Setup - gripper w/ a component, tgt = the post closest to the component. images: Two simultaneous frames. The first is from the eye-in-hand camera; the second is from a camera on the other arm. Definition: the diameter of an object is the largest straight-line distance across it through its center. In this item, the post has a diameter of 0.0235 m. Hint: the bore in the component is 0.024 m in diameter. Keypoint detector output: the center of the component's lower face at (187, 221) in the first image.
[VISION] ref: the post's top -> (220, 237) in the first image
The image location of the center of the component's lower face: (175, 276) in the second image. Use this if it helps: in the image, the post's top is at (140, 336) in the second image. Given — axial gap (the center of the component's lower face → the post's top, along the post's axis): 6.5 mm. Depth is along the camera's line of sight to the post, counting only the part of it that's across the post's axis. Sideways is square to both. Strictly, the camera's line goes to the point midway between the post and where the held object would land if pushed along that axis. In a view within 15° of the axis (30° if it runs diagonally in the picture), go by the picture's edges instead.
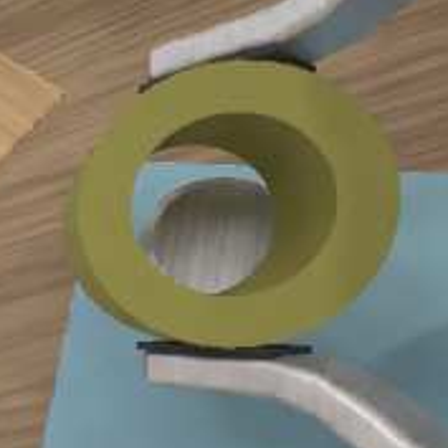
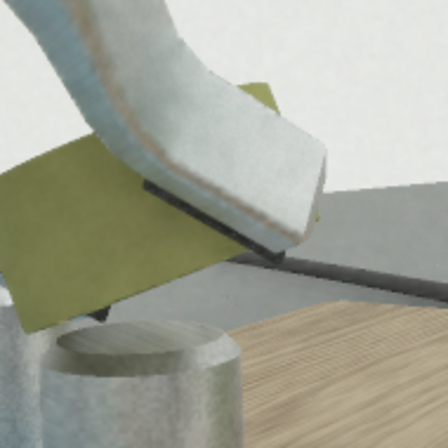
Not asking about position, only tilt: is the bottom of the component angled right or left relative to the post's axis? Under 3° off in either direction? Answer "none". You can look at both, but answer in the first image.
left
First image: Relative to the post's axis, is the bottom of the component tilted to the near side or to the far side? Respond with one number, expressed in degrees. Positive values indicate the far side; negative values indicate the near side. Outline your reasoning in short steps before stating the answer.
Bottom at (187, 221)
10 mm back along its center line: (210, 212)
If it were straight, that would be at (194, 193)
The difference has a component of 14.6 px to the near side
At about 6.63 px/mm, that's 14.6 / 6.63 = 2.2 mm
Its upper end leans asin(2.2 / 10) = 13° that way, so its bottom points to the far side
Answer: +13
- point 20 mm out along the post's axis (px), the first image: (240, 180)
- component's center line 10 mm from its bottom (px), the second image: (145, 197)
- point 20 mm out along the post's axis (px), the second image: (133, 165)
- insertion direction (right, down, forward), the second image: [0.03, 1.00, 0.07]
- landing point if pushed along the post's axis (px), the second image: (177, 330)
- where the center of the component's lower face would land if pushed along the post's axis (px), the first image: (184, 237)
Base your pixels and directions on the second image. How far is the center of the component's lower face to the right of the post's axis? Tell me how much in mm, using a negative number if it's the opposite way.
+4.4
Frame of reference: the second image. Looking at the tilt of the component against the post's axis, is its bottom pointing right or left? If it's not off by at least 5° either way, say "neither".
right
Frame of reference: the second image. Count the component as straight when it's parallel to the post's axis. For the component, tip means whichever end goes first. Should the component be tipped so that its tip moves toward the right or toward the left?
Its tip should move toward the left.
